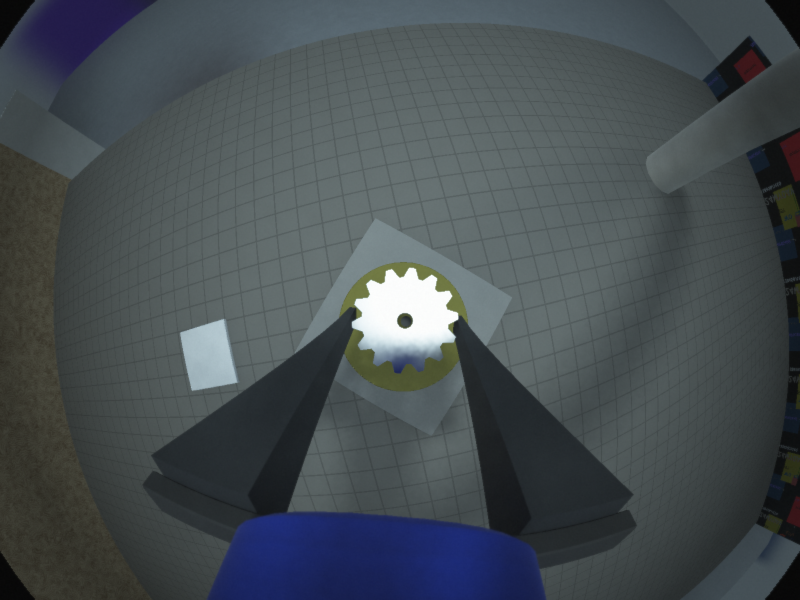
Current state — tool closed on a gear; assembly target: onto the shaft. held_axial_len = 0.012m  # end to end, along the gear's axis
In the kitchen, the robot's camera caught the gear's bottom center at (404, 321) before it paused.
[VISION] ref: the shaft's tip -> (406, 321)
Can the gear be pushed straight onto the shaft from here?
Yes. It's lined up and straight, so push it straight on.

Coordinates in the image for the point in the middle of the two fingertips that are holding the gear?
(405, 318)

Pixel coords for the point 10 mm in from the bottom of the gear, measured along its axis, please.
(404, 320)

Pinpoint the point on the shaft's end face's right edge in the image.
(411, 321)

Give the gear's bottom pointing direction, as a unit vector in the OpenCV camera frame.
[0.02, 0.09, 1.00]

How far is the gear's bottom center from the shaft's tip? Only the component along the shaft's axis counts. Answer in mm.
Hard to tell when looking along the axis: about 2 to 20 mm. A look from the side would help.

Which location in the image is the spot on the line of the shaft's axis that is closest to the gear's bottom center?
(406, 320)

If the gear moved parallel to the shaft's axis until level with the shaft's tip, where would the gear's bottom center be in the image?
(405, 321)
